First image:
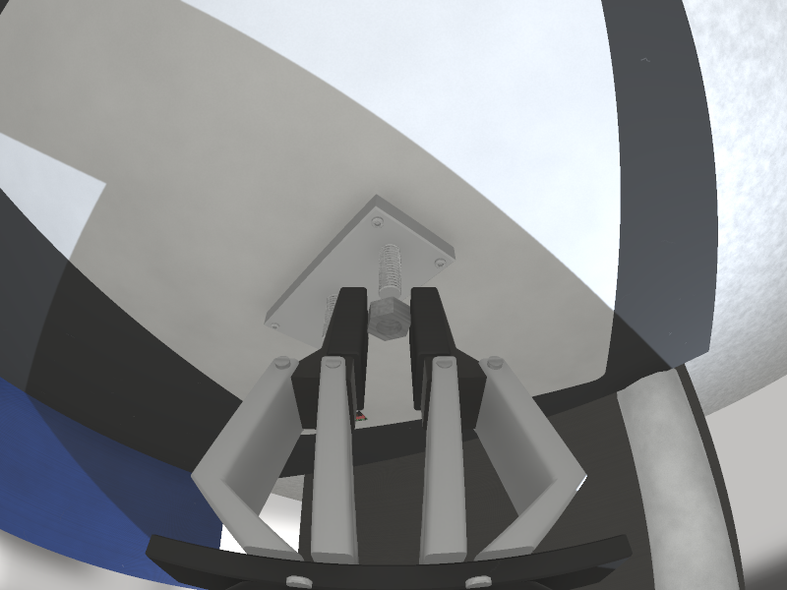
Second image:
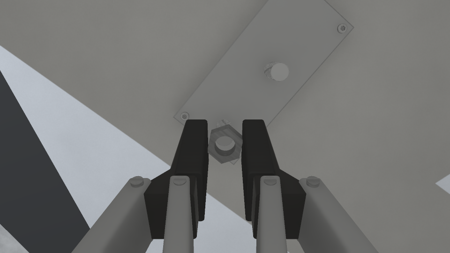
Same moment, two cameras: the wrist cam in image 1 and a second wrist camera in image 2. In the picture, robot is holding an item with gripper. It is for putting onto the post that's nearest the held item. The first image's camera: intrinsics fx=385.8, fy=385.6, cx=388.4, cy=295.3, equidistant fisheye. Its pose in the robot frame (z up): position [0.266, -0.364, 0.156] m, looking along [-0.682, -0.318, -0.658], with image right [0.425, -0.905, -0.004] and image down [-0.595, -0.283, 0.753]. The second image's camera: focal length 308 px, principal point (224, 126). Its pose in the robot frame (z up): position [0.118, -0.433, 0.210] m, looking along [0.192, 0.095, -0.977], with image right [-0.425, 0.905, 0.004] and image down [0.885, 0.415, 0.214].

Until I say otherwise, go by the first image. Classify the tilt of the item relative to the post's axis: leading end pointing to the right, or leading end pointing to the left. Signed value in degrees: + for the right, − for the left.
-1
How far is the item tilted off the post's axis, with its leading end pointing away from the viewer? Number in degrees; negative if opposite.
2
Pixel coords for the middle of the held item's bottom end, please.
(388, 311)
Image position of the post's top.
(389, 294)
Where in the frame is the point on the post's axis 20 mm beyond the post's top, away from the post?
(389, 333)
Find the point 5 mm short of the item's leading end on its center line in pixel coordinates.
(388, 320)
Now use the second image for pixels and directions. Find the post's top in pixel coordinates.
(224, 137)
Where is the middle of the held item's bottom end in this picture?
(225, 141)
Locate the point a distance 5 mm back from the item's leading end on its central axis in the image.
(225, 144)
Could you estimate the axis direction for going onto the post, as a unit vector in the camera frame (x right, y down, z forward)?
[0.00, -0.21, 0.98]
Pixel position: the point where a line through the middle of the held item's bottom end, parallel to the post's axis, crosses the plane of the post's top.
(225, 136)
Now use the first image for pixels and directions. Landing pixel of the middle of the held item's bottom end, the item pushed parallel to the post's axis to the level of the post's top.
(388, 294)
